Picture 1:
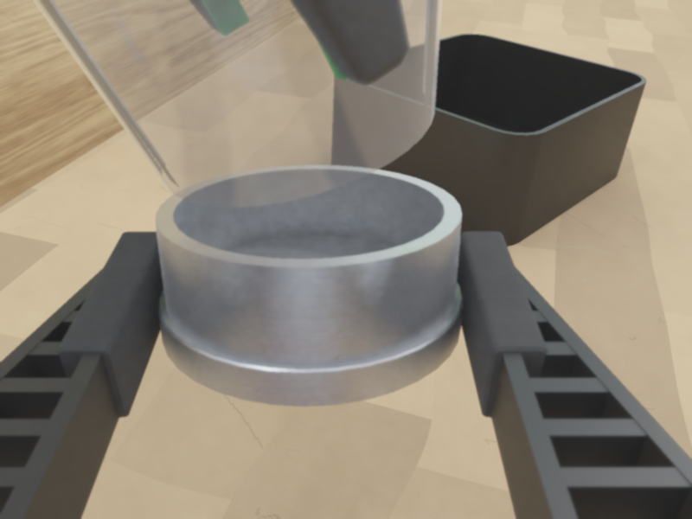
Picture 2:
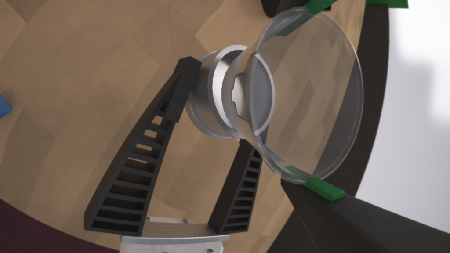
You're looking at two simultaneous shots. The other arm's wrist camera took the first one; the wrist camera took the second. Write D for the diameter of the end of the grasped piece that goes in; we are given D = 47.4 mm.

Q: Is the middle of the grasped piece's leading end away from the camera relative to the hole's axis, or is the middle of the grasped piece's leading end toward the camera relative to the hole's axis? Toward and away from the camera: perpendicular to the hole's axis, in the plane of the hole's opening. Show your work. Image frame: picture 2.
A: Picture 2: leading end at (263, 94), hole at (247, 90)
Picture 1: leading end at (296, 132), hole at (310, 205)
Let g be the gap along the axis, d the offset away from picture 2's camera, and s the offset downward in picture 2
s ≈ 3.0 mm
In picture 2 it looks 8.1 mm out along the axis: 0.73 g + 0.69 d - 0.01 s = 8.1
In picture 1 it looks -2.1 mm across the axis (right is positive): 0.9 d + 0.43 s = -2.1
Solving: g = 14.7 mm, d = -3.8 mm
Answer: Toward
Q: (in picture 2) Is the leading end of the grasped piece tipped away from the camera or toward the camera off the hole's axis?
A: Away
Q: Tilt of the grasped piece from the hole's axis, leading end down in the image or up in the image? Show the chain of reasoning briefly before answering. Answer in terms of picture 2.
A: Leading end at (263, 94)
30 mm back along its center line: (306, 95)
If it were straight, that would be at (316, 89)
The difference has a component of 4.7 px down in the image
At about 2.44 px/mm, that's 4.7 / 2.44 = 1.9 mm
Its back end leans asin(1.9 / 30) = 4° that way, so its leading end points up in the image
Answer: Up
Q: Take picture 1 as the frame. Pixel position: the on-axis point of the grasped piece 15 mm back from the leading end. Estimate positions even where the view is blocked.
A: (271, 45)
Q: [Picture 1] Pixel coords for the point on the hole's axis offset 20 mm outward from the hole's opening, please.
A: (307, 96)
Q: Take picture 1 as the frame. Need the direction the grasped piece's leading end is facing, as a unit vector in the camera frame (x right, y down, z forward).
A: [0.21, 0.80, 0.56]
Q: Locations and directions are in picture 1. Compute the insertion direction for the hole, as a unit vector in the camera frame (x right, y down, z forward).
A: [0.00, 0.91, 0.40]
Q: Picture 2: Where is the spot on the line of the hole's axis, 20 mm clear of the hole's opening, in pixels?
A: (275, 87)
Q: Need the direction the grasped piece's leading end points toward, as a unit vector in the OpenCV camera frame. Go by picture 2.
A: [-0.41, -0.15, 0.90]
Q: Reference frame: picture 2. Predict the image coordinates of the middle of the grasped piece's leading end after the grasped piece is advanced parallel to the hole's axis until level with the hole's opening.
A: (243, 96)
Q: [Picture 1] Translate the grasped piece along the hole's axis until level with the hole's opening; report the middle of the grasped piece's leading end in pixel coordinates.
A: (298, 213)
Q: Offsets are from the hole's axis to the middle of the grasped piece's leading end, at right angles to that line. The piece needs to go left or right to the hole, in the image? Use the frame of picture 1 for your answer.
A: Right
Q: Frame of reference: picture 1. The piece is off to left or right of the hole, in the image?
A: Left
